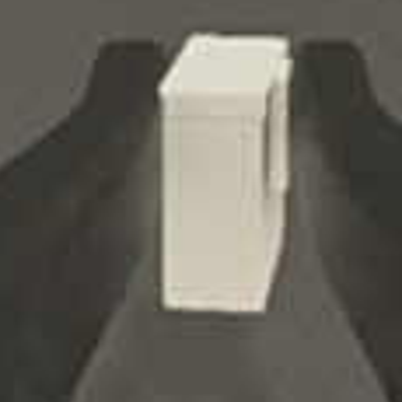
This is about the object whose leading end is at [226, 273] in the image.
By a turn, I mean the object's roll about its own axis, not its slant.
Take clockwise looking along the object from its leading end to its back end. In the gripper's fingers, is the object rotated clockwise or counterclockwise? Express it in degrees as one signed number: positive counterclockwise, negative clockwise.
7
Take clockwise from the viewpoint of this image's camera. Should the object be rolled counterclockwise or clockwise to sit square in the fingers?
Counterclockwise
